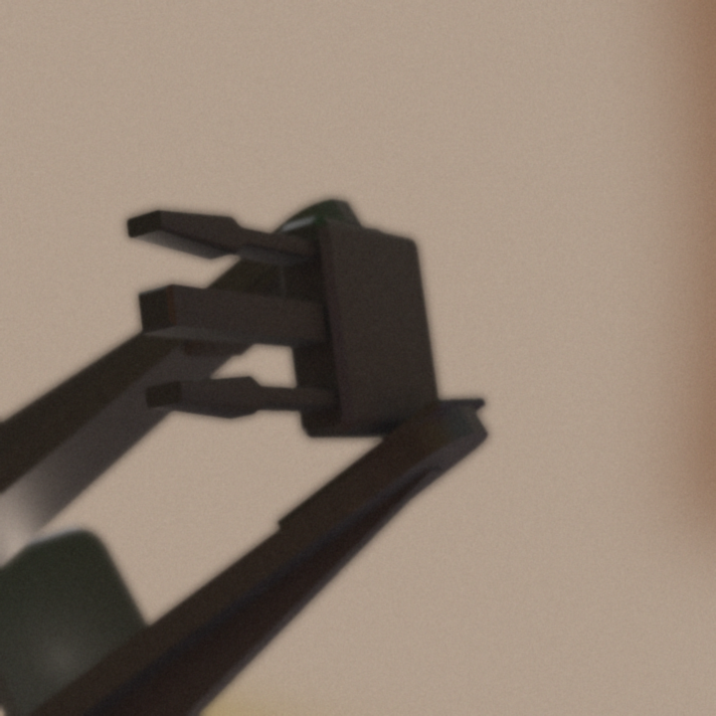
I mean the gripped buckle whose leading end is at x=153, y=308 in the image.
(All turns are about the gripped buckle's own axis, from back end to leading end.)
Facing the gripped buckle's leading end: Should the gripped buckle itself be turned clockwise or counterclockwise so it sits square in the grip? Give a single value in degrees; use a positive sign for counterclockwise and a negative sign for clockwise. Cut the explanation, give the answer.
24

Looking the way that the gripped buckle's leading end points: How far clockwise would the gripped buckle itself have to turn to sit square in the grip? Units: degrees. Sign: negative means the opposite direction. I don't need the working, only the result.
24
